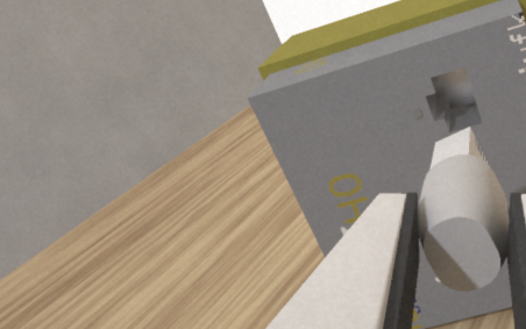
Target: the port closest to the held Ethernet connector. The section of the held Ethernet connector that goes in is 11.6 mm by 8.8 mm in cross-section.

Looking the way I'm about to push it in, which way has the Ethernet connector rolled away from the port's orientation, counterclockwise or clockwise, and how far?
Counterclockwise, 9°.
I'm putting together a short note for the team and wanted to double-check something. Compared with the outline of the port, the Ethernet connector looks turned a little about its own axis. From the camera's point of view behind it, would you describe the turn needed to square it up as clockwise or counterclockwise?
Clockwise
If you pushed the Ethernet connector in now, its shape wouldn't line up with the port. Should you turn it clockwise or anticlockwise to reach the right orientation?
Turn it clockwise.
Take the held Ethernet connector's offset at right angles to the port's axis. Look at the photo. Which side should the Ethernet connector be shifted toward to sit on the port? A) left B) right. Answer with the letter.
A
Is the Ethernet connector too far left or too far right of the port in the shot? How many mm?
Right, 2 mm
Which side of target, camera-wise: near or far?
Far.
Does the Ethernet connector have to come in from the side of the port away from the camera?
Yes
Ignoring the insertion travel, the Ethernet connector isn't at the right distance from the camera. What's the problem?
It's too far from the camera.
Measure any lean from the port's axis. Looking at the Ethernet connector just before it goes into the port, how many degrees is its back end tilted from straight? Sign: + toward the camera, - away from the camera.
+4°
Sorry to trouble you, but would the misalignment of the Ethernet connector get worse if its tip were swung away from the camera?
Yes
